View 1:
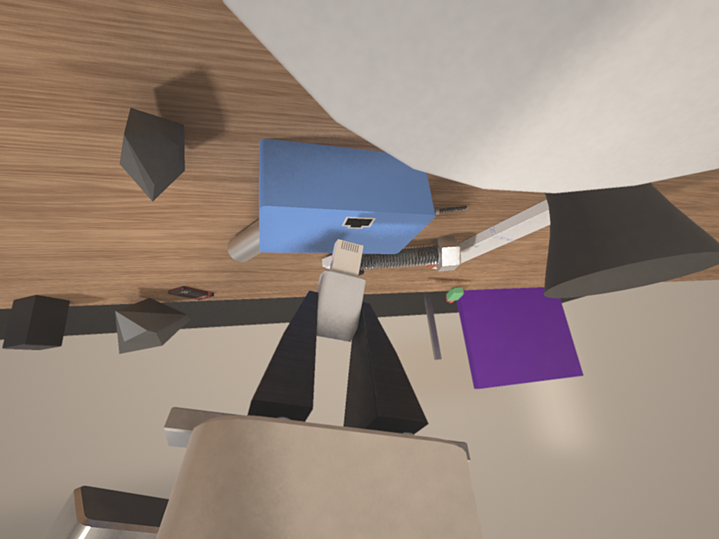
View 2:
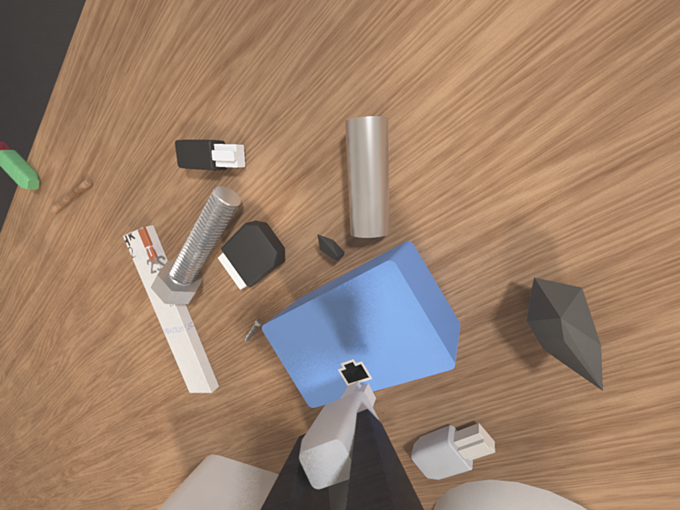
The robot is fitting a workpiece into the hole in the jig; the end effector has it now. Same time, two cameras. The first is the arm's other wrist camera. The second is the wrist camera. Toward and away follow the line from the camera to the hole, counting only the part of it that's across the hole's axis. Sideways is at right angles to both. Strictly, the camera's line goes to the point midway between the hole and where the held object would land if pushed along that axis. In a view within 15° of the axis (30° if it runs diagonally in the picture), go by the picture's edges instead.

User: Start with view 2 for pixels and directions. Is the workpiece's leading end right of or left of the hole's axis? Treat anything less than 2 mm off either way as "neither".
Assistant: Right
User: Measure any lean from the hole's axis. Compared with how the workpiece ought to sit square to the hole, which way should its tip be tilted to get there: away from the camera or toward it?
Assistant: Toward it
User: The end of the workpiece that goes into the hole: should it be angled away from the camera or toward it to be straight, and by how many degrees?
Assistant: Toward the camera, 16°
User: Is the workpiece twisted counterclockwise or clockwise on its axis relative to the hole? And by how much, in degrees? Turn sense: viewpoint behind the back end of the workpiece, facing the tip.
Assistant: 0°
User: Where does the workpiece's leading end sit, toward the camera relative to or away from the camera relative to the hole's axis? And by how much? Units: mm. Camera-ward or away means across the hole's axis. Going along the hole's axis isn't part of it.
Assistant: Toward, 3.8 mm
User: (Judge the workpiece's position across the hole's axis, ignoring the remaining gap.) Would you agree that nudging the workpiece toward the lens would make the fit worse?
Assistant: Yes
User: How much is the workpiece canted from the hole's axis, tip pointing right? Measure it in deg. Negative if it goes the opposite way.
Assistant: -1
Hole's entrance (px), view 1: (358, 222)
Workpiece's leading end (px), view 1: (349, 244)
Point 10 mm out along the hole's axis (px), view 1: (360, 241)
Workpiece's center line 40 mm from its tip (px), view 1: (331, 334)
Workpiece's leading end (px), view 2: (359, 395)
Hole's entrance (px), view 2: (354, 374)
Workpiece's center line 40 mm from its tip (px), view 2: (328, 460)
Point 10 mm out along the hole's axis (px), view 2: (346, 388)
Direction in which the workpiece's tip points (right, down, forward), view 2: [0.28, -0.03, 0.96]
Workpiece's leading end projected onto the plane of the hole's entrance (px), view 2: (369, 376)
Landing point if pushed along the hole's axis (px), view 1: (346, 218)
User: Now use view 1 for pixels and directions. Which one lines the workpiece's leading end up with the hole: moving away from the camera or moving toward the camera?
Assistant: Away
